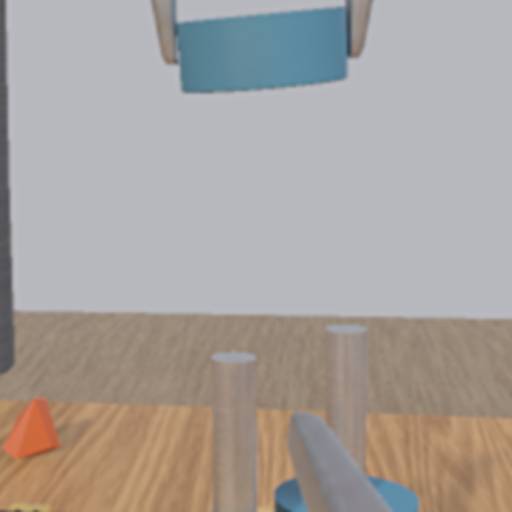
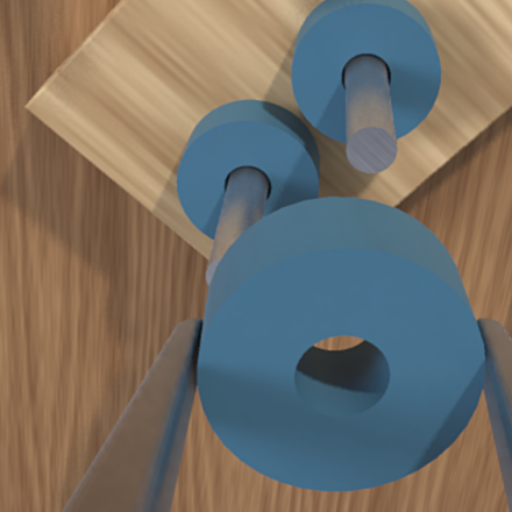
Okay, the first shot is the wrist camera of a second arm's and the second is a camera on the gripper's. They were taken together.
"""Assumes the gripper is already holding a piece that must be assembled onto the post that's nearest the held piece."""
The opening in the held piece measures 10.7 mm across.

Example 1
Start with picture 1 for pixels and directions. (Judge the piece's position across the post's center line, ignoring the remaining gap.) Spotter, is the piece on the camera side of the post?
Yes

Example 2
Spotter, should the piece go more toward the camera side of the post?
No

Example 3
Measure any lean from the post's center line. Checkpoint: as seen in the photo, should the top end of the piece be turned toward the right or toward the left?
right

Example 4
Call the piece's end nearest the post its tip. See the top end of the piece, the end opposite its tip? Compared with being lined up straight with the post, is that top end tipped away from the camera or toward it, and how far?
Toward the camera, 3 degrees.

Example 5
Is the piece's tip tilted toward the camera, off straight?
No.

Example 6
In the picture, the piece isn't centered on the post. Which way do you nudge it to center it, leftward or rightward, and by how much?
Leftward, 6 mm

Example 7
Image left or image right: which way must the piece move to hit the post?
Image left

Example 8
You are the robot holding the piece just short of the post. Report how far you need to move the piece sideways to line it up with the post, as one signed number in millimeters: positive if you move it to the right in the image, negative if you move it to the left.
-6 mm
